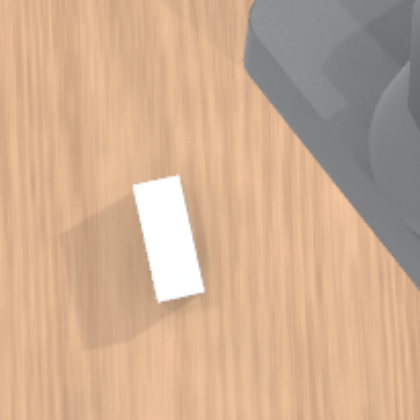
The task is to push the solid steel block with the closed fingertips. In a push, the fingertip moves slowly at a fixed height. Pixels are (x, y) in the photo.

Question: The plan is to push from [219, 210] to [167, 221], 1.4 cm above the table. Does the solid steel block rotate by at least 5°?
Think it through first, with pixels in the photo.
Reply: In the photo, it goes mostly left.
The center of mass is at [169, 239].
The push's line passes above the center of mass.
Pushing left, above the center of mass, turns it counterclockwise.
Answer: Yes.
